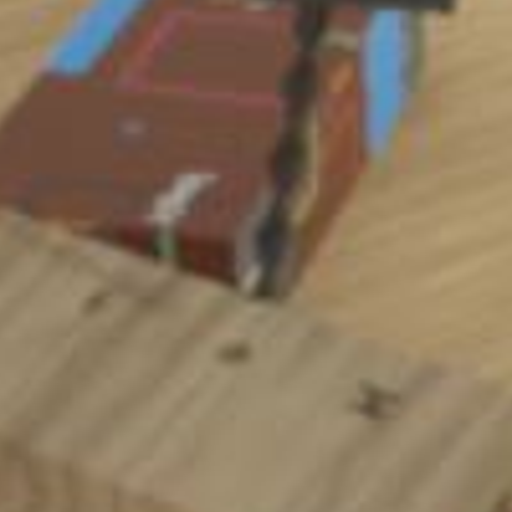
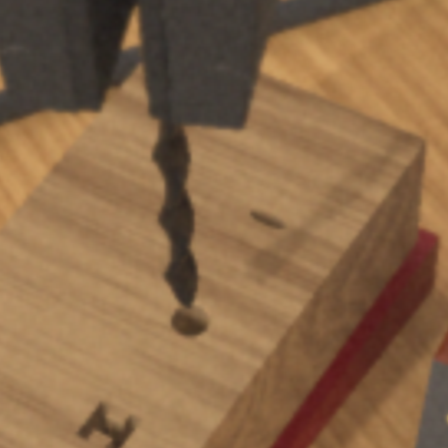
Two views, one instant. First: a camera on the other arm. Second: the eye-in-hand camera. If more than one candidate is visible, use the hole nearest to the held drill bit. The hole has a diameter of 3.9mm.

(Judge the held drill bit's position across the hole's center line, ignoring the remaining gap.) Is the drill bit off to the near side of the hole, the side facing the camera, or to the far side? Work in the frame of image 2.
near
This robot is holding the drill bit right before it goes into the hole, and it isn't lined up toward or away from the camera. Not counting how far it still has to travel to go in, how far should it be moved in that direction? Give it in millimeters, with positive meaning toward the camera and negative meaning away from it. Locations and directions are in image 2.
-2.3 mm
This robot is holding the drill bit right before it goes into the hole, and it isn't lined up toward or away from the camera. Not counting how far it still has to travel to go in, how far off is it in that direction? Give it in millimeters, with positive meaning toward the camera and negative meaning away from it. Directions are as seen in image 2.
+2.3 mm
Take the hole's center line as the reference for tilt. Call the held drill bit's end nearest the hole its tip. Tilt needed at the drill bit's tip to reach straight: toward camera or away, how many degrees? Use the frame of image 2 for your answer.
Toward, 4°
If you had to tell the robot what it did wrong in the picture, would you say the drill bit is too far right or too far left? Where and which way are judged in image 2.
I'd say it's too far left.
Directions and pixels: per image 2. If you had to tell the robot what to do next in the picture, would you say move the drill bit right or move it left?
I'd say move it right.
